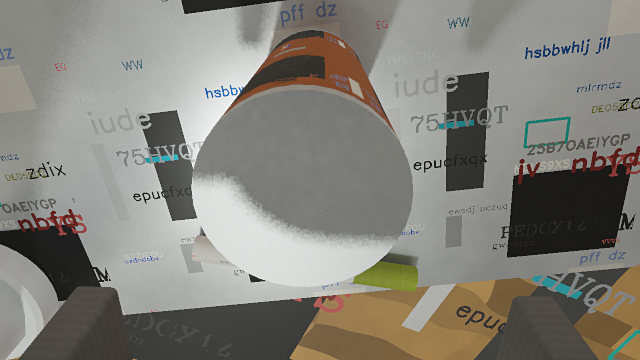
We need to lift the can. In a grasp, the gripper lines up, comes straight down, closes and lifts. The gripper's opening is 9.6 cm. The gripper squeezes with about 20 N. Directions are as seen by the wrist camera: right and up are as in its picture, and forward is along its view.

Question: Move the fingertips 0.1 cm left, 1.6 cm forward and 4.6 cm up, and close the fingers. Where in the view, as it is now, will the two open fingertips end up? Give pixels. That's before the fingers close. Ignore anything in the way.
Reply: (149, 150) and (474, 157)

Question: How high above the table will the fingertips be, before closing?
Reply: 10.8 cm

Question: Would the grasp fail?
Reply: No.
